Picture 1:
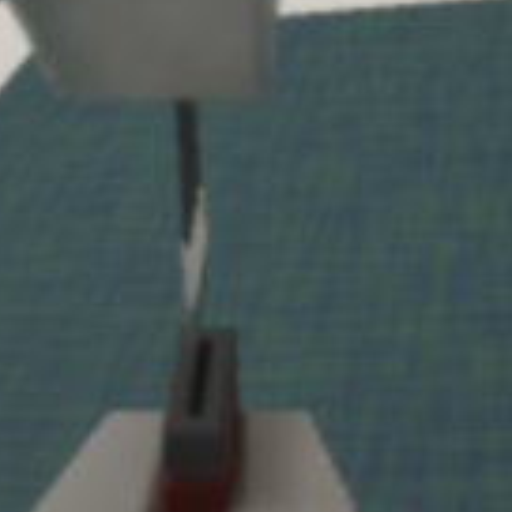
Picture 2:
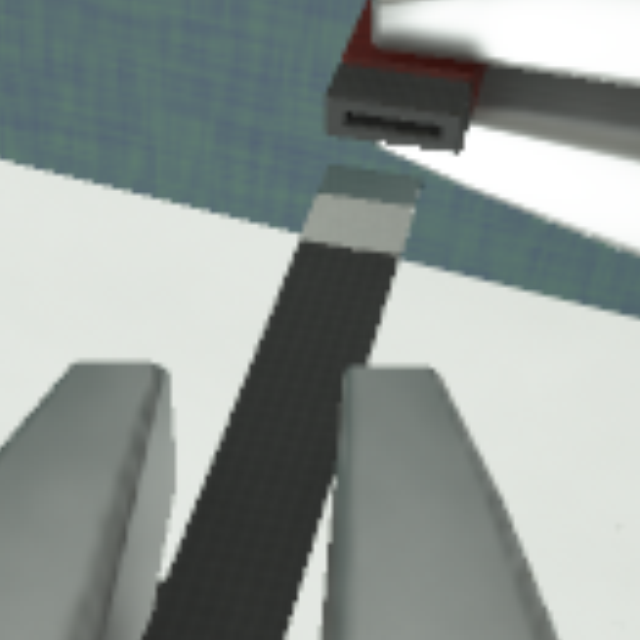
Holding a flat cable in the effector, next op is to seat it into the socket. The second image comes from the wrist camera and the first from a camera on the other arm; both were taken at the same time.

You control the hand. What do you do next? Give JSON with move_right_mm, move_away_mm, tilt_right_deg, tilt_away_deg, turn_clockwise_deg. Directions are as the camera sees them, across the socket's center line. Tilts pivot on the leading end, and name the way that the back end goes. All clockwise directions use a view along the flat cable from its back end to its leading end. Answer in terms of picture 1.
{"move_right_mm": -0.1, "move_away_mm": 0.0, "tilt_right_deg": 0, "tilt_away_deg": 0, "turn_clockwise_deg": 0}
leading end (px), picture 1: (198, 311)
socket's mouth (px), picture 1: (201, 374)
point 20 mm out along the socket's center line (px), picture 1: (190, 185)
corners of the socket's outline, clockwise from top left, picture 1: (199, 338), (213, 338), (202, 414), (187, 414)
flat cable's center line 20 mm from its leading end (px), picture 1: (186, 112)
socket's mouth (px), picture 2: (392, 126)
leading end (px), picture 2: (375, 173)
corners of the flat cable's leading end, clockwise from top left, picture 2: (328, 163), (423, 177), (422, 182), (328, 169)
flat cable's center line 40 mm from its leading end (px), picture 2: (240, 562)
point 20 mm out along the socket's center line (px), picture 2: (339, 275)
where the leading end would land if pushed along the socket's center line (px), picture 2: (392, 125)
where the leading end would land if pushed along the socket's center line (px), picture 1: (201, 374)
